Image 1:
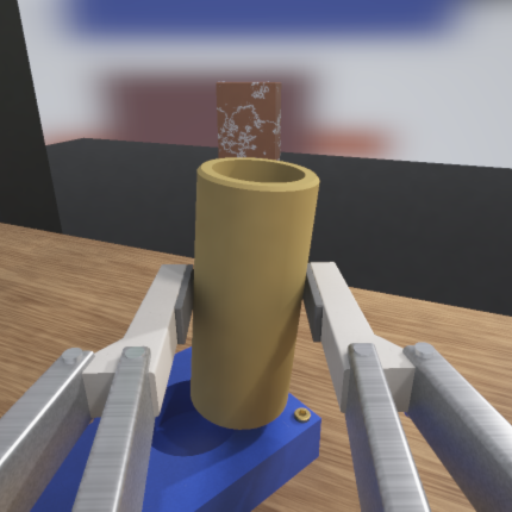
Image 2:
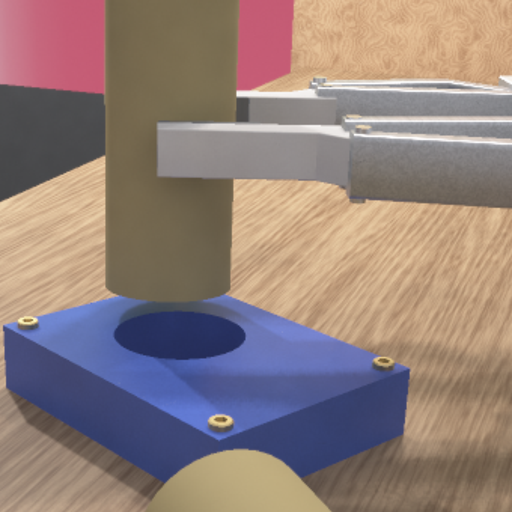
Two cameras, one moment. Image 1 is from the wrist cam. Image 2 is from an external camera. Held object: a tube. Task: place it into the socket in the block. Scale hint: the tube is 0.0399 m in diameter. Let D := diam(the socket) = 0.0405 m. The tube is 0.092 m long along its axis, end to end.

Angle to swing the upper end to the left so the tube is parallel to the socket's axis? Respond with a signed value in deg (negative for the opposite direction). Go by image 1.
+5

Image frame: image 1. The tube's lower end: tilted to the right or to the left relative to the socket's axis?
left

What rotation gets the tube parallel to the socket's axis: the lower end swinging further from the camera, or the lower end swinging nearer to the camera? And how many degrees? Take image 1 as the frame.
1° nearer

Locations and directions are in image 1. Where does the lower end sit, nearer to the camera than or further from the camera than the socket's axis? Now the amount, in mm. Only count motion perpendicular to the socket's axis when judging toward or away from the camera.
1.3 mm further

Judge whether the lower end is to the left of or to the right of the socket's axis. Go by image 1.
right

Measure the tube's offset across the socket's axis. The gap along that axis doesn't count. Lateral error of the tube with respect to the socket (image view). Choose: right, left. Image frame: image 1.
Right
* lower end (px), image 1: [239, 390]
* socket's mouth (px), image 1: [191, 413]
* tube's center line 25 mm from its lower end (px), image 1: [243, 339]
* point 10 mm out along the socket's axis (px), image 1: [189, 394]
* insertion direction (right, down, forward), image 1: [0.01, 0.93, 0.38]
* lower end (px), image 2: [168, 286]
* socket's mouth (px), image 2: [179, 334]
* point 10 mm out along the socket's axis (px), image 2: [180, 303]
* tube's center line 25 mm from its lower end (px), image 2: [169, 208]
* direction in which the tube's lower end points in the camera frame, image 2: [-0.03, 0.95, 0.31]
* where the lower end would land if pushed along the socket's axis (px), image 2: [167, 311]
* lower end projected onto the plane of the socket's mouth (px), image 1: [239, 406]

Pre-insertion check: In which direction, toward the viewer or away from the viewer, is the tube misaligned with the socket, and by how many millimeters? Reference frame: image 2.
Away from the viewer, 19.7 mm

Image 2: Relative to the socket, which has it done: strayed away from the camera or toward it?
away

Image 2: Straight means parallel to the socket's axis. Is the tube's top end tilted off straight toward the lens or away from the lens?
Away from the lens, 5 degrees.

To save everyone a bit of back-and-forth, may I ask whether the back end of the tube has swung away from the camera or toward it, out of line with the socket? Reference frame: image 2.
Away
